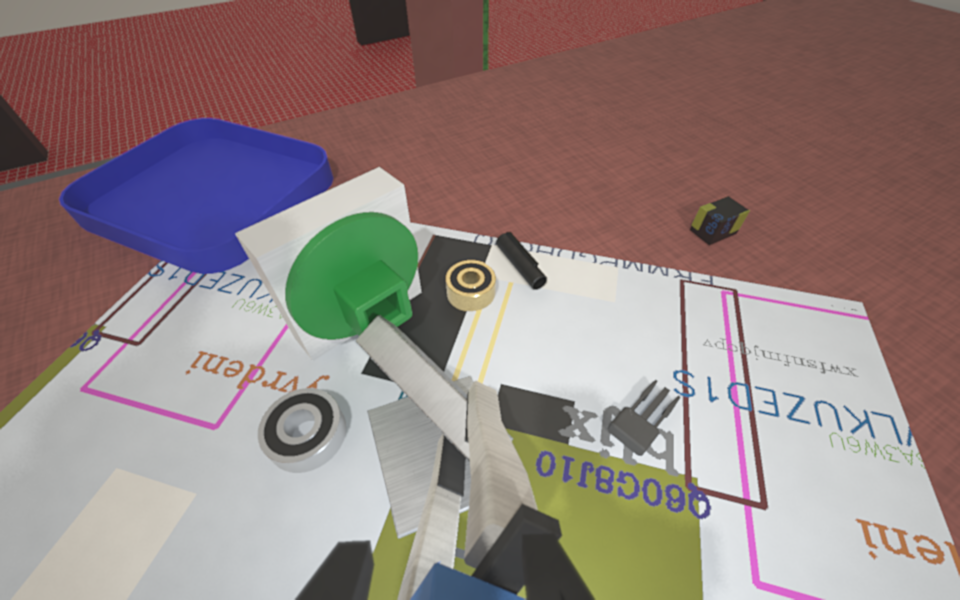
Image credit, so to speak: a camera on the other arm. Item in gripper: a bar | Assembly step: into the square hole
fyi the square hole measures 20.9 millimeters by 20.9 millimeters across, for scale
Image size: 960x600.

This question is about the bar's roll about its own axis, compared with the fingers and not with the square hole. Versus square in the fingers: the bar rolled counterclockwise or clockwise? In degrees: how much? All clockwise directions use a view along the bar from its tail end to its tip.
23.0° clockwise
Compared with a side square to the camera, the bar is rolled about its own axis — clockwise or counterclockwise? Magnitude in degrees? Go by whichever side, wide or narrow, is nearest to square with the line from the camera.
8.5° counterclockwise
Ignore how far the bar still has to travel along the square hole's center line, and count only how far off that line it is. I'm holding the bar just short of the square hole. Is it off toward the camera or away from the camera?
It's off away from the camera.
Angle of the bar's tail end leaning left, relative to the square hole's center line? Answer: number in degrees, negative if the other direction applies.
-0.8
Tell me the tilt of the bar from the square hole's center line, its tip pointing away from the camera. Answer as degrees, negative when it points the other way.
-3.5
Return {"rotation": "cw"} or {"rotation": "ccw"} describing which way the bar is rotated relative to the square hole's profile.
{"rotation": "ccw"}
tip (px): (375, 333)
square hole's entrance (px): (386, 313)
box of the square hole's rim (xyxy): [367, 292, 403, 334]
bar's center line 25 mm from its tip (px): (402, 360)
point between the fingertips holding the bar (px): (467, 416)
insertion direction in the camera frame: [-0.68, -0.56, 0.47]
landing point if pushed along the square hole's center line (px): (374, 331)
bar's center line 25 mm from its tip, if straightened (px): (401, 359)
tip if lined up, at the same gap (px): (387, 315)
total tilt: 3.6°
